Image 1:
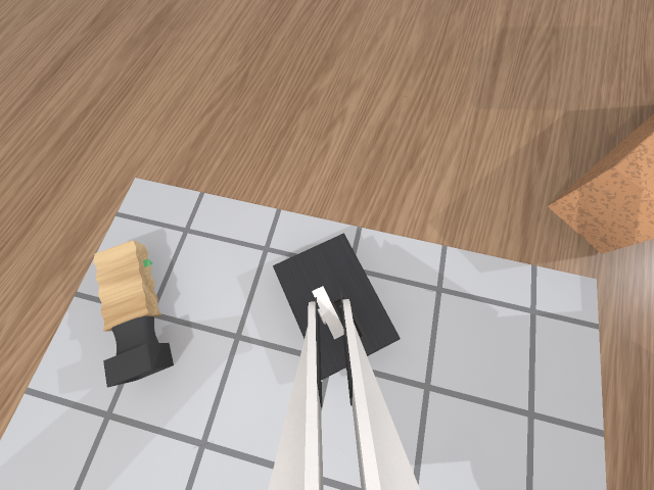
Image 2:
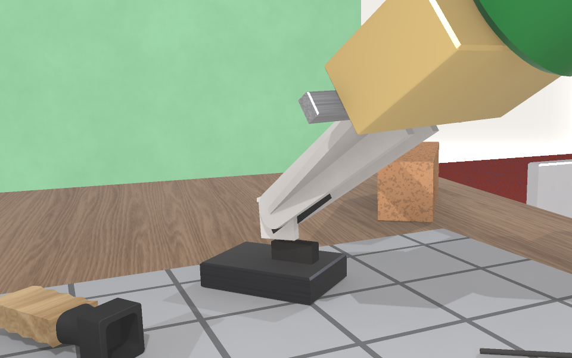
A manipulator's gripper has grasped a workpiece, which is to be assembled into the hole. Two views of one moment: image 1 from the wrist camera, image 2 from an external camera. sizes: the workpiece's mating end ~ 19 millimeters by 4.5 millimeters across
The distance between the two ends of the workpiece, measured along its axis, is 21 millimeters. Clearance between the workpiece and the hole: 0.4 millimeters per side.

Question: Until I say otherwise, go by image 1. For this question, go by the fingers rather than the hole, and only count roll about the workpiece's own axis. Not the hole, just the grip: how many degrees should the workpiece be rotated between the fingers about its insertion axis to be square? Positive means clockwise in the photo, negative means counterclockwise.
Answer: 22°
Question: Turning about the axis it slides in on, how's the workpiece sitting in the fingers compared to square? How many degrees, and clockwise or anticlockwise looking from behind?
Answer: 22 degrees anticlockwise
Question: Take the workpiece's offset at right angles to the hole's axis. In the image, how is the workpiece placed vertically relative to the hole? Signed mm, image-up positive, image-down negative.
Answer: +0.7 mm
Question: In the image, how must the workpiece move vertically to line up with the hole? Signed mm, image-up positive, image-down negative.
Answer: -0.7 mm
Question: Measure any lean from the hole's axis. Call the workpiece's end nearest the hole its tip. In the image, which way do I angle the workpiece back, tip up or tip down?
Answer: Tip up
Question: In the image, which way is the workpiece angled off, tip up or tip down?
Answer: Tip down
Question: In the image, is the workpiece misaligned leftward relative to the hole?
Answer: Yes
